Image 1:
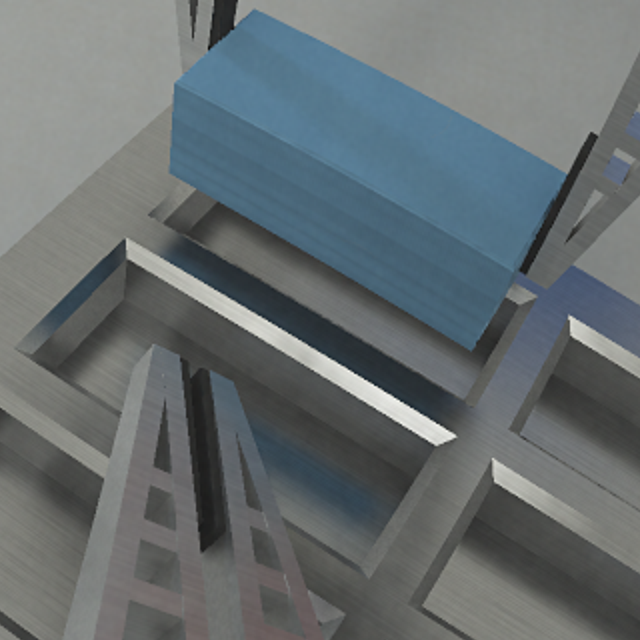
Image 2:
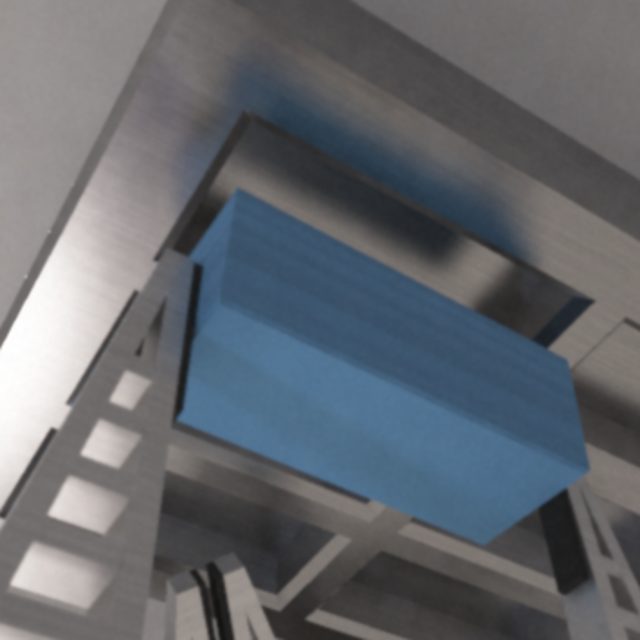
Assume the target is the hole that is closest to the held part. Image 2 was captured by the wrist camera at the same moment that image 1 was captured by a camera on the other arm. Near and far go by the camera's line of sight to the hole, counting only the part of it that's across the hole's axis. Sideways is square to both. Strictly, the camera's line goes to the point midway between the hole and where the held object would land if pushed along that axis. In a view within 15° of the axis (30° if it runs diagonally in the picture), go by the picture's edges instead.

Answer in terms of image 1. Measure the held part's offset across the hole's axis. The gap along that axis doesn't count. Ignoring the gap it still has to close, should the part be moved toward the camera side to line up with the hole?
No
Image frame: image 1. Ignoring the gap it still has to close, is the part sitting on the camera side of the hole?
Yes
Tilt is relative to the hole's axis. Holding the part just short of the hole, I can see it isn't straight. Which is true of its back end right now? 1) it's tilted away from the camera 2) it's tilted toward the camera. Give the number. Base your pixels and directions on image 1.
2
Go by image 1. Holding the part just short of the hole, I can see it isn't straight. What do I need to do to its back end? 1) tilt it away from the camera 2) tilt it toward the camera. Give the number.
1
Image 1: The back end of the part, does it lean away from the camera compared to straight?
No
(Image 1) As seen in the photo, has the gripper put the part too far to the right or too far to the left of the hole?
It has put it too far to the left.
